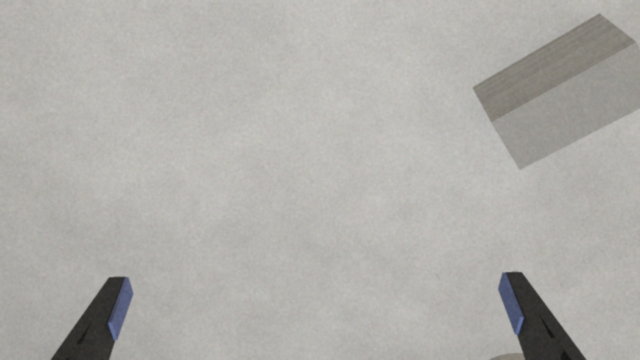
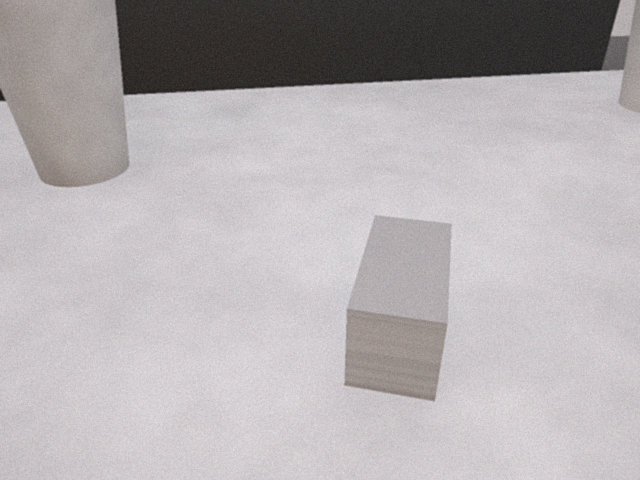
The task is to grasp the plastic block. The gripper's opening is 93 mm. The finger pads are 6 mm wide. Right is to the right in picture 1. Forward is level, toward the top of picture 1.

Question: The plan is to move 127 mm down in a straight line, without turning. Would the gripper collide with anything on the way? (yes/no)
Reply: yes
